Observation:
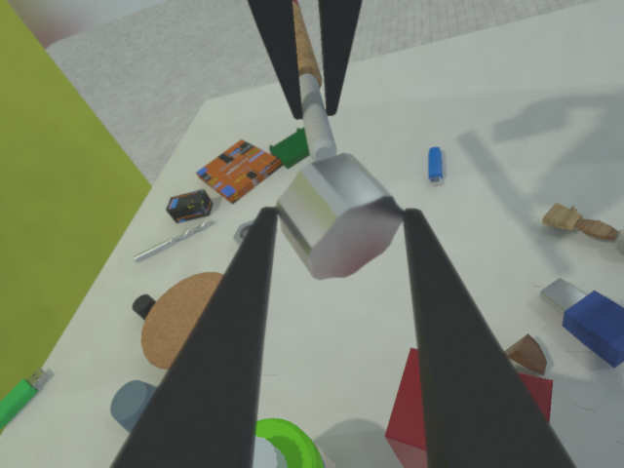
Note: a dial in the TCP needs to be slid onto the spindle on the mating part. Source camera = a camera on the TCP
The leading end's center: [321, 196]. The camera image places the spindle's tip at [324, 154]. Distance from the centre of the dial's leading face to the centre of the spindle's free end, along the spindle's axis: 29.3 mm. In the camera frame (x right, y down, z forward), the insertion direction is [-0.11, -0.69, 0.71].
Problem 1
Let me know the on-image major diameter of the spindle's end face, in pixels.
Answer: 18 px

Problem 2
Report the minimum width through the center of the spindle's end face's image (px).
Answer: 15 px

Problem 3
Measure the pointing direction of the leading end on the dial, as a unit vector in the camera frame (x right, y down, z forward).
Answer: [-0.49, -0.67, 0.56]

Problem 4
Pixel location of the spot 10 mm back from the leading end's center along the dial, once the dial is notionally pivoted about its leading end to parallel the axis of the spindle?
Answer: [327, 227]

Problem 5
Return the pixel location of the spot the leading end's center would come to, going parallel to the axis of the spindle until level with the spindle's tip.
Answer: [307, 130]

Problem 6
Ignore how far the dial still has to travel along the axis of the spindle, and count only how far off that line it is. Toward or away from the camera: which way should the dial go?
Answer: Away from the camera

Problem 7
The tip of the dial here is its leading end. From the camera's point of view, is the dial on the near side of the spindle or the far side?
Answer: The near side.

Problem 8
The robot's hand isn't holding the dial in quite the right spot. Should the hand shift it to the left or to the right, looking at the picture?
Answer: It should shift it to the right.

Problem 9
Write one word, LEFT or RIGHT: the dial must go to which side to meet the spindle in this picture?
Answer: RIGHT

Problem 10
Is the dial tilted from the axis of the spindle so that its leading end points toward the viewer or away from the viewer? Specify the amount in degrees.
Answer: toward, 11 deg

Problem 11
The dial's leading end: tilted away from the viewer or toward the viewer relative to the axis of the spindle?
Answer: toward

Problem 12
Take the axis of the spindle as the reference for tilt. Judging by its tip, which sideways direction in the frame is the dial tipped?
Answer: Left

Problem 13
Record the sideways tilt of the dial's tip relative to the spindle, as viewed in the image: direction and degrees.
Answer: Left, 21°
